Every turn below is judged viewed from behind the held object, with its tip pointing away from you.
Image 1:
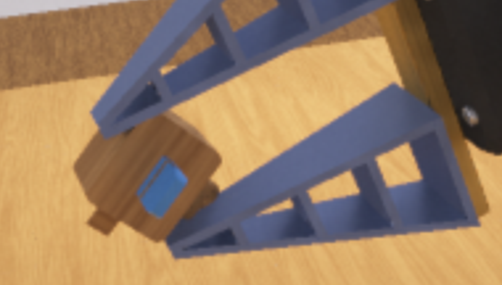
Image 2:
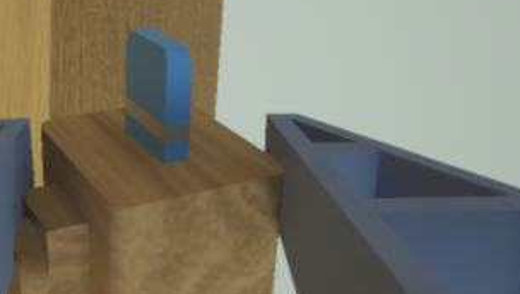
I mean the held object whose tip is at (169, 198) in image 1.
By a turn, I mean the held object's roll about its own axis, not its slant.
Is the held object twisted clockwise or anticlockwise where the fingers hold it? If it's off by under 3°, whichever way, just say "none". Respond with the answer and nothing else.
clockwise
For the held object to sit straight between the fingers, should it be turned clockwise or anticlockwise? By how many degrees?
anticlockwise, 26°
